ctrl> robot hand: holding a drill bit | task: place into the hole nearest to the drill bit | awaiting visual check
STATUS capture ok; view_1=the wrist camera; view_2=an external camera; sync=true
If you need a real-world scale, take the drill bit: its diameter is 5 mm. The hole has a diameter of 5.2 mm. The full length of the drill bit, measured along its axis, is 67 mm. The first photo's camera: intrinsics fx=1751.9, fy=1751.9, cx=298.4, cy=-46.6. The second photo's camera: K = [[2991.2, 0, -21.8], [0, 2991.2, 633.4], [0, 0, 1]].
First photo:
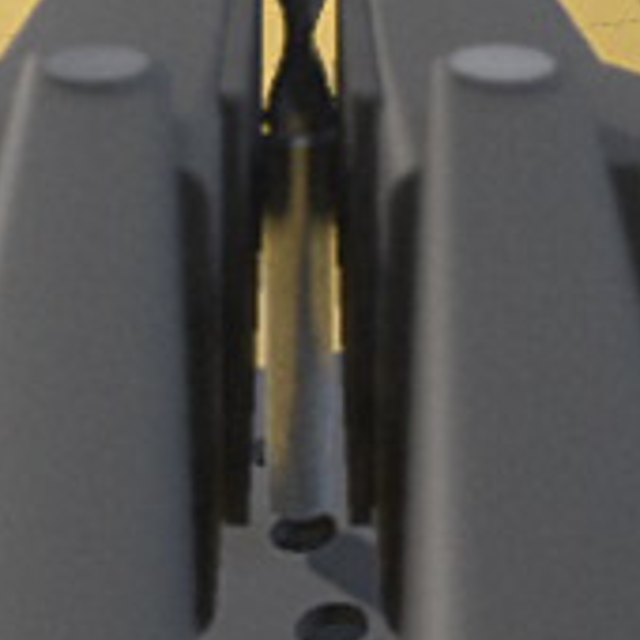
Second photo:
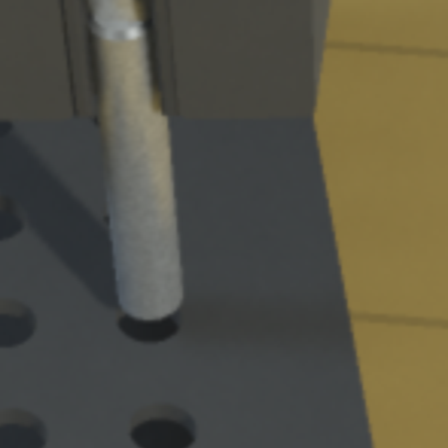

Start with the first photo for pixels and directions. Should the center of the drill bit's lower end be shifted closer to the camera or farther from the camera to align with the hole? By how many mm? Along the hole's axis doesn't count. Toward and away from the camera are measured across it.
closer, 0.1 mm

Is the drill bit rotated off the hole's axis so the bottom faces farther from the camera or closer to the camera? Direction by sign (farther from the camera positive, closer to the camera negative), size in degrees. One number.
-1

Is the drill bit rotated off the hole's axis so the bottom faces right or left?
left

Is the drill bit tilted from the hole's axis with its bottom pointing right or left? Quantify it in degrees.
left, 8°

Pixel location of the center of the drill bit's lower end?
(298, 505)

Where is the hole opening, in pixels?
(303, 530)

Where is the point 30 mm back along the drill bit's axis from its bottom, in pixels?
(298, 126)

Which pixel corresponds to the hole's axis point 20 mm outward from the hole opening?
(266, 290)

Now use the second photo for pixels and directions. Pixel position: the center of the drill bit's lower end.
(151, 299)

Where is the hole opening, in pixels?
(148, 317)

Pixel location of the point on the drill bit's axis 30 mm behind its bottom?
(121, 9)

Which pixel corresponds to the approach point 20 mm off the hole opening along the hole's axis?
(166, 131)

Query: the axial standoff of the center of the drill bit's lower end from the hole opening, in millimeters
2.2 mm

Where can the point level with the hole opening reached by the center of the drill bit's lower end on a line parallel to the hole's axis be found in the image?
(149, 318)

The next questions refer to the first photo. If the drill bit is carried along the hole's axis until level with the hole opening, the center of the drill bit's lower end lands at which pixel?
(302, 530)

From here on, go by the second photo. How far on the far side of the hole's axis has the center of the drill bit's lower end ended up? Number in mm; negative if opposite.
-0.1
